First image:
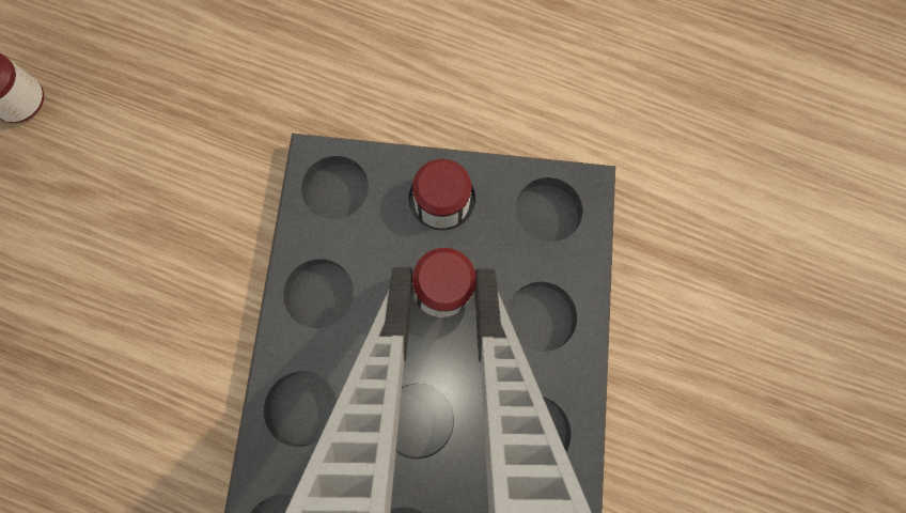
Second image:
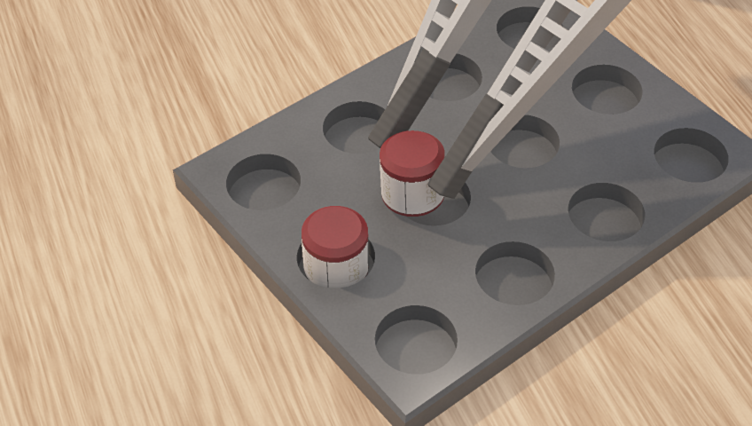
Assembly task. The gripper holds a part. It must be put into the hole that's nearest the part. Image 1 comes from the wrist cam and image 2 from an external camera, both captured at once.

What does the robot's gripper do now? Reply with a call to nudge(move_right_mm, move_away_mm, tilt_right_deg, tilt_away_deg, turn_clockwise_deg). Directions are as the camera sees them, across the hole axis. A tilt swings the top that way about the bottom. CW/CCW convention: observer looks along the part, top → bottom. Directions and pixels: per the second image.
nudge(6.4, 1.2, 2, -2, 0)
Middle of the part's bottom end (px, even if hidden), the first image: x=441, y=289
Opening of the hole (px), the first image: x=430, y=304
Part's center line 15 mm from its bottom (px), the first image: x=443, y=281
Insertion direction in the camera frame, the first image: [-0.02, 0.23, 0.97]
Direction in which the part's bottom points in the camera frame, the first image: [-0.07, 0.22, 0.97]
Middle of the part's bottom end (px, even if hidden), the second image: x=413, y=197
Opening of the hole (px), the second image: x=433, y=196
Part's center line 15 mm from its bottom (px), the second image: x=412, y=164
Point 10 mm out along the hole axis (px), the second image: x=434, y=175
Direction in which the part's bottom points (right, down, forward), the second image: [0.04, 0.67, 0.74]
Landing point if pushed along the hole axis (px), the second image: x=413, y=198
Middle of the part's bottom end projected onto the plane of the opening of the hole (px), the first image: x=441, y=289
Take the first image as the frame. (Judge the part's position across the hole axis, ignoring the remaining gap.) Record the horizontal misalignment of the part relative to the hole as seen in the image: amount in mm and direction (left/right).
3.8 mm right
